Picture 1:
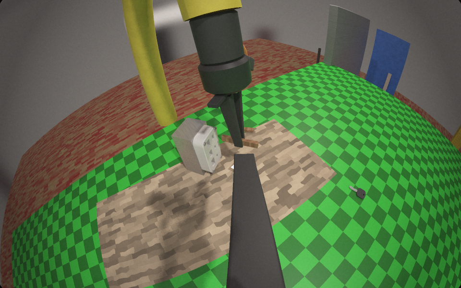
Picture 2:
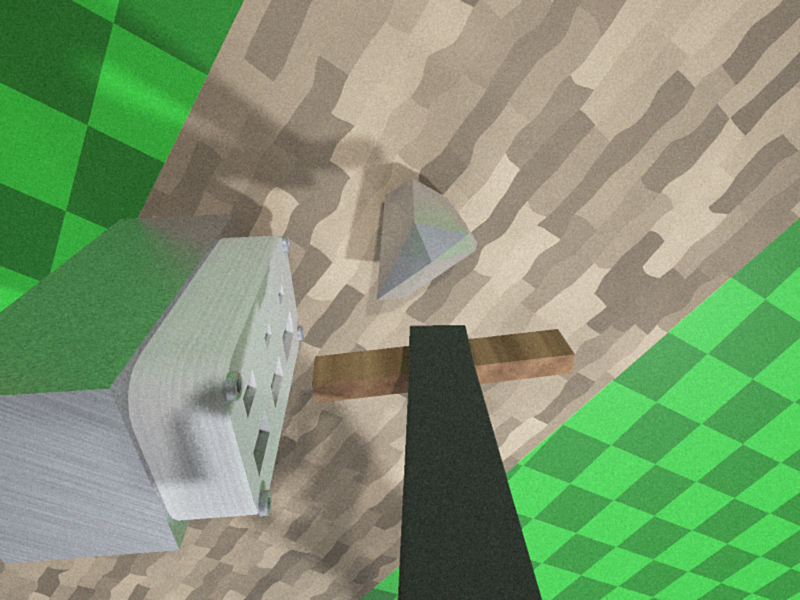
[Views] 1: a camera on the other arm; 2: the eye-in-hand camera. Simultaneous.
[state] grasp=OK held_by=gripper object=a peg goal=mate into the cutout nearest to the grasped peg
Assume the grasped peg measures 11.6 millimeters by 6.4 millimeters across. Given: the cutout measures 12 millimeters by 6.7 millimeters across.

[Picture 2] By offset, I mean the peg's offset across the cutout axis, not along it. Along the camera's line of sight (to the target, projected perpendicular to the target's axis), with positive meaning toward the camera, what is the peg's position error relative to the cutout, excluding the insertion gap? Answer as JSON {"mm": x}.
{"mm": 2.4}
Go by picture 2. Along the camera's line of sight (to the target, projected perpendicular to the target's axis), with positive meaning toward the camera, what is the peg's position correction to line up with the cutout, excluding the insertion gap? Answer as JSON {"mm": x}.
{"mm": -2.4}
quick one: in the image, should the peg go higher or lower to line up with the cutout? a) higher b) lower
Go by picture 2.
b
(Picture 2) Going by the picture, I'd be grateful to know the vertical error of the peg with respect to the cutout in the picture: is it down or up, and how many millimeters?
Up, 2.6 mm
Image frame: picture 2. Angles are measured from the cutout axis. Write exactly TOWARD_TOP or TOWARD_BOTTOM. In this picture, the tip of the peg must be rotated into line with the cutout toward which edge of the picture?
TOWARD_TOP
